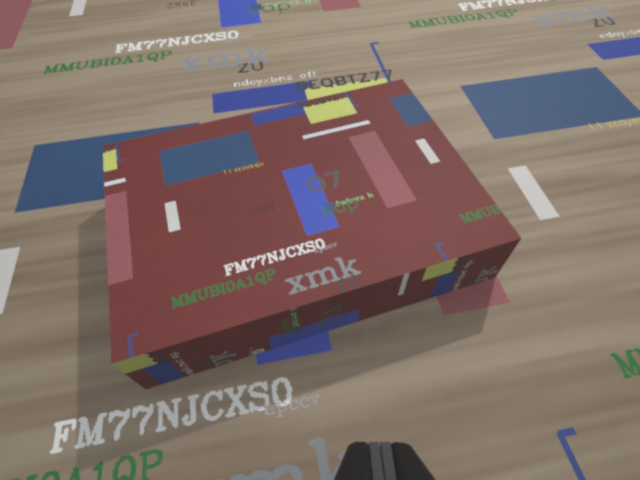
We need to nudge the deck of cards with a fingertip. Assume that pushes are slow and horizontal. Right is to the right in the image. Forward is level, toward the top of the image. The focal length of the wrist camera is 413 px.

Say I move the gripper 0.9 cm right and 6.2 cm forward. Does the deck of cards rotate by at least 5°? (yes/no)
yes

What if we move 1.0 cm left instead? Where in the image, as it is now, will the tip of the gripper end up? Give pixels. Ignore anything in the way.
[331, 449]

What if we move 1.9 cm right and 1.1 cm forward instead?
[463, 393]

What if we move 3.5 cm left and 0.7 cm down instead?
[216, 454]

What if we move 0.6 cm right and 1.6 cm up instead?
[422, 434]
